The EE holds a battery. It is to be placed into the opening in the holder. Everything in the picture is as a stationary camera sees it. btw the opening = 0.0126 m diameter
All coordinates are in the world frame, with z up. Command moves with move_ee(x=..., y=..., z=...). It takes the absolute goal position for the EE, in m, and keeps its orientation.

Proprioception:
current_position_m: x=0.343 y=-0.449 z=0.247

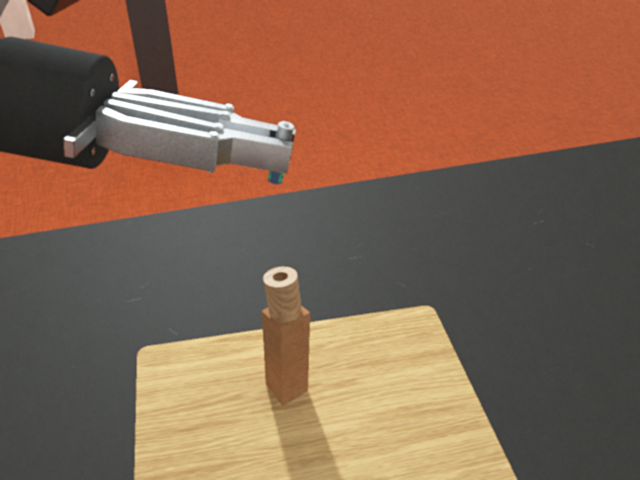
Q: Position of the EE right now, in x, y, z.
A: x=0.343 y=-0.449 z=0.247
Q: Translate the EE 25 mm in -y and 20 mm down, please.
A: move_ee(x=0.343, y=-0.474, z=0.227)
